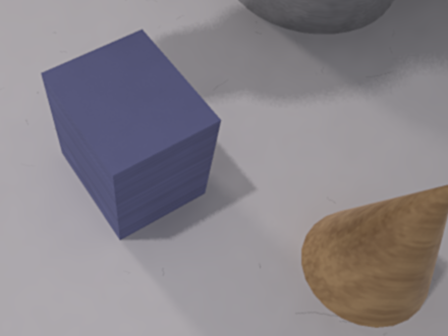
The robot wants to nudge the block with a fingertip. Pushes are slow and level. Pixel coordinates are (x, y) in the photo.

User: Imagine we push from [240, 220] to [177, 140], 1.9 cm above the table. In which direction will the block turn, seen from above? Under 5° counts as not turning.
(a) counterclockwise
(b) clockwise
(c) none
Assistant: a
